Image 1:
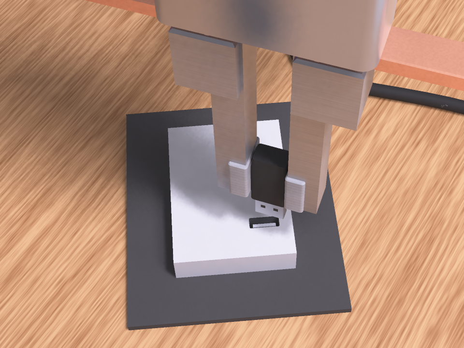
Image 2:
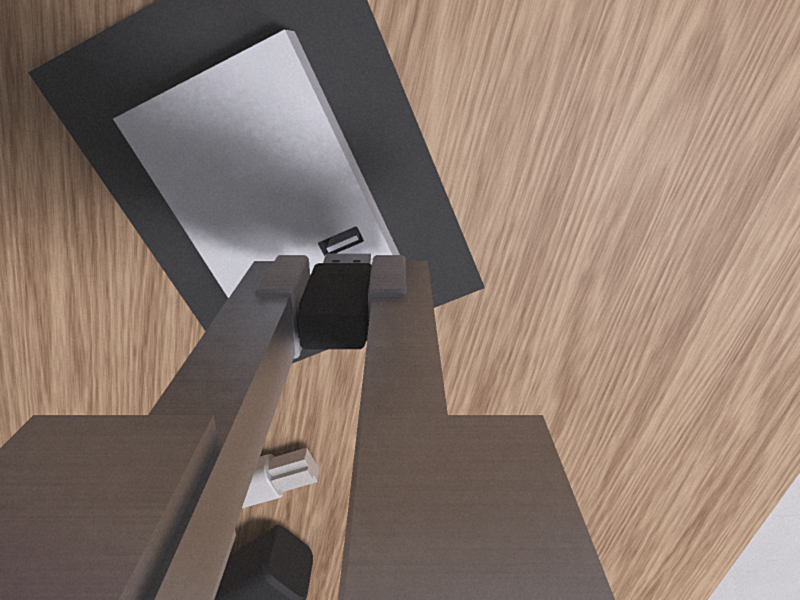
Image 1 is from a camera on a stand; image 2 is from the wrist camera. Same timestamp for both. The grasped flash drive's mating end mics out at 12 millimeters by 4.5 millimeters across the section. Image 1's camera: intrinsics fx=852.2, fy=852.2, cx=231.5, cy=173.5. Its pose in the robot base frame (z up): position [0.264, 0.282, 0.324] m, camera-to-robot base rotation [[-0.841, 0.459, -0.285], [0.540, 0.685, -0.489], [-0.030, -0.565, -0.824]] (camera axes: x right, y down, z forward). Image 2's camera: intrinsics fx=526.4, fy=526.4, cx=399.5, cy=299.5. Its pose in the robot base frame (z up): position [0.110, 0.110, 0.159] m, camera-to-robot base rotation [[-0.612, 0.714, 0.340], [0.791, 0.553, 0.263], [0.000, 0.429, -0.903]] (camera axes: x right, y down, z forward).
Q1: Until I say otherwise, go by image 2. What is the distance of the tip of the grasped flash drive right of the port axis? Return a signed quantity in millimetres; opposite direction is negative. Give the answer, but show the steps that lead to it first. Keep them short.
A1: Leading end at [348, 261], port at [340, 242]
Gap along the axis ≈ 12.2 mm
Pushed straight in, it lands at [352, 245]
Its miss has a component of 12.3 px right
Scale that way ≈ 3.52 px/mm
Offset = 12.3 / 3.52 = 3.5 mm
Answer: 3.5
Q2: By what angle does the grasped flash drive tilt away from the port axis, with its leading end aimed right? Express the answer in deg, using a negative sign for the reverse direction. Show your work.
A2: Leading end at [348, 261]
30 mm back along its center line: [336, 312]
If it were straight, that would be at [336, 312]
The difference has a component of 0.0 px left
At about 4.7 px/mm, that's 0.0 / 4.7 = 0.0 mm
Its tail end leans asin(0.0 / 30) = 0° that way
Answer: 0
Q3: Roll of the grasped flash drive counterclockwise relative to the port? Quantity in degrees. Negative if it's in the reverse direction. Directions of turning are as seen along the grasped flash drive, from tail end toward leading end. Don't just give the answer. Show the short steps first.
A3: Across its leading end, its midline runs from [326, 261] to [371, 261]
Matched to the port, that would run from [328, 269] to [369, 252]
So it's rolled about 24° clockwise
Answer: -24
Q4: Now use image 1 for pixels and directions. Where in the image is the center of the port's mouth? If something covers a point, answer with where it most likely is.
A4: [264, 222]
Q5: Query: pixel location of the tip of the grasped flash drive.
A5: [271, 211]
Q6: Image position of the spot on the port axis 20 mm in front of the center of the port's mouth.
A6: [264, 196]
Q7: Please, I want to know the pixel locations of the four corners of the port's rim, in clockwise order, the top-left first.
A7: [248, 218], [278, 215], [279, 226], [249, 228]
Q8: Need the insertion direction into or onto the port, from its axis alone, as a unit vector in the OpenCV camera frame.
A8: [0.03, 0.57, 0.82]
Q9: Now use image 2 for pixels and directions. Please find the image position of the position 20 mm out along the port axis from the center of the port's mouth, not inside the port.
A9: [332, 268]
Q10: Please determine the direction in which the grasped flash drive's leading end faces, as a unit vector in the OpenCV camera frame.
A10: [0.00, -0.43, 0.90]
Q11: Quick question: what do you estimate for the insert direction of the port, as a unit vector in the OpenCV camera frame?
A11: [0.00, -0.43, 0.90]
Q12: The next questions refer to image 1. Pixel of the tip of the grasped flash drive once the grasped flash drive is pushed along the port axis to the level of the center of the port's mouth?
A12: [270, 226]
